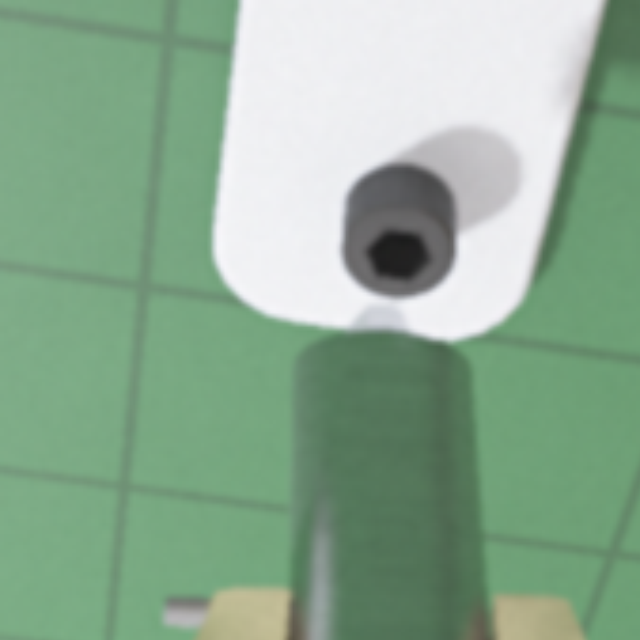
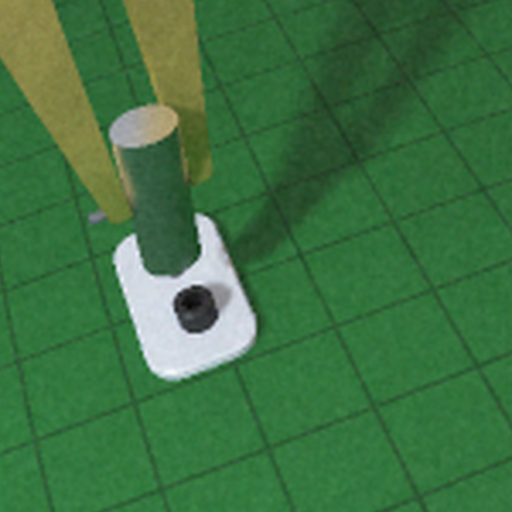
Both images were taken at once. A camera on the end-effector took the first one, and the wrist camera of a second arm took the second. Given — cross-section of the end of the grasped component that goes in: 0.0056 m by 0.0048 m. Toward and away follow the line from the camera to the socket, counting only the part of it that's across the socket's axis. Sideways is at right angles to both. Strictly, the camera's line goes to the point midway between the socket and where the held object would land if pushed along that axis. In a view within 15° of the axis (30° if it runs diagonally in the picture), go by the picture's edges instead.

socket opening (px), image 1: x=398, y=255
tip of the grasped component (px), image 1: x=380, y=319
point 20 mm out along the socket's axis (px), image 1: x=395, y=409
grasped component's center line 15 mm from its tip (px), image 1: x=385, y=470
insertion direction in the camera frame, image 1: [0.03, -0.68, 0.73]
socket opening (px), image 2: x=192, y=300
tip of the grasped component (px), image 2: x=175, y=270
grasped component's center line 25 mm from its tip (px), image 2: x=160, y=204
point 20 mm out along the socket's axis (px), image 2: x=172, y=242
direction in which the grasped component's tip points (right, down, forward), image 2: [-0.06, 0.53, 0.85]
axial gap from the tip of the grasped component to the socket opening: 10.5 mm
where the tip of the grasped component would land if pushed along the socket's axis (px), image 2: x=185, y=299
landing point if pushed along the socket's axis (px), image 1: x=383, y=243
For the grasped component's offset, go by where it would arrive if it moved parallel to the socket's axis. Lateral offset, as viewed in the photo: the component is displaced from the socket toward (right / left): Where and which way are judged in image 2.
Left
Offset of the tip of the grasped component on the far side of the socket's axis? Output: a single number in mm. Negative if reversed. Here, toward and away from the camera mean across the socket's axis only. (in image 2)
1.0
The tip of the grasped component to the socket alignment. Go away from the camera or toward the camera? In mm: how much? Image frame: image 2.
toward, 1.0 mm
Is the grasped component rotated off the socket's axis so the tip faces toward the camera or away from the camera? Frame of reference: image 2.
away
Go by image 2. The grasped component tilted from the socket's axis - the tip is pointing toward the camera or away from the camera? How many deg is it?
away, 10°
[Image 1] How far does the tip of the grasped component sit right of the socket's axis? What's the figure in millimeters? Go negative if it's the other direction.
-1.3
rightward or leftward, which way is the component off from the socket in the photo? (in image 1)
leftward
